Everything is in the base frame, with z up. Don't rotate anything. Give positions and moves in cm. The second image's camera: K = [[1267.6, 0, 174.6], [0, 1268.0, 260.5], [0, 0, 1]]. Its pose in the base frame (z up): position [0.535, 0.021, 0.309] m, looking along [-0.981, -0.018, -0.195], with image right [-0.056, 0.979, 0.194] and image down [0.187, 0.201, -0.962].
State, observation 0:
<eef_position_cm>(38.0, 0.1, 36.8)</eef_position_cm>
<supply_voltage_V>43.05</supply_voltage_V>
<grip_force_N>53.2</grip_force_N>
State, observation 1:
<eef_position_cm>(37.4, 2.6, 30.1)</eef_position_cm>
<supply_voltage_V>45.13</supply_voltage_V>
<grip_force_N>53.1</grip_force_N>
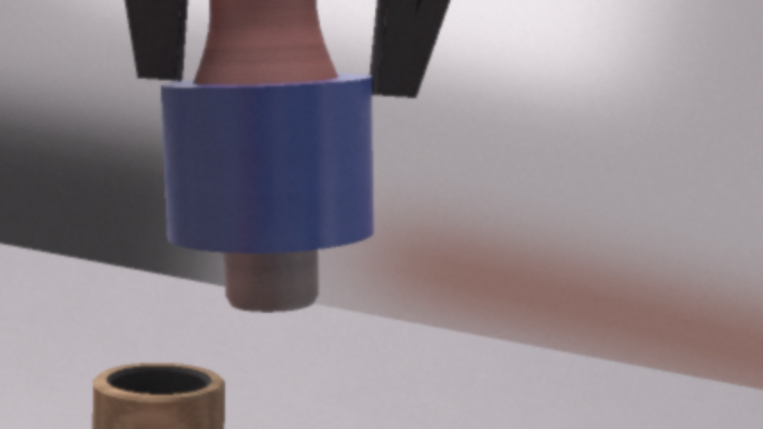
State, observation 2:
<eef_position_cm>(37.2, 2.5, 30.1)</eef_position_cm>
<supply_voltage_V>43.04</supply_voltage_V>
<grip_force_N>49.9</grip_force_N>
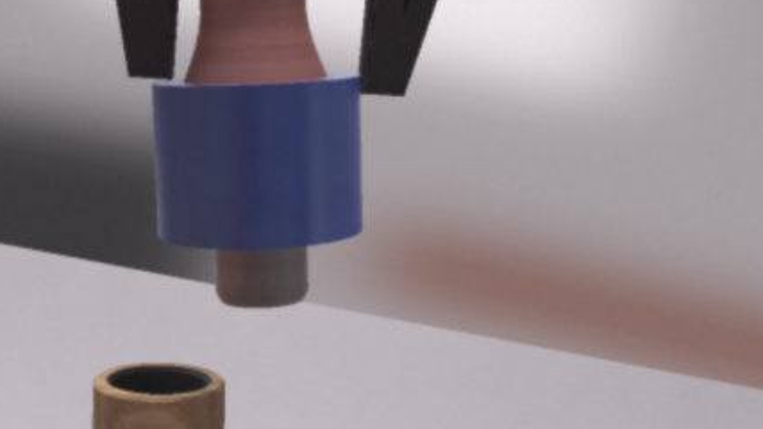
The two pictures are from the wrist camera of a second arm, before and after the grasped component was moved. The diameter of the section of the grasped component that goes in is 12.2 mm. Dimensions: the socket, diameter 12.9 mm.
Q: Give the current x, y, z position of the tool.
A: (37.2, 2.5, 30.1)
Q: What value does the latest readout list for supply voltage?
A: 43.04 V
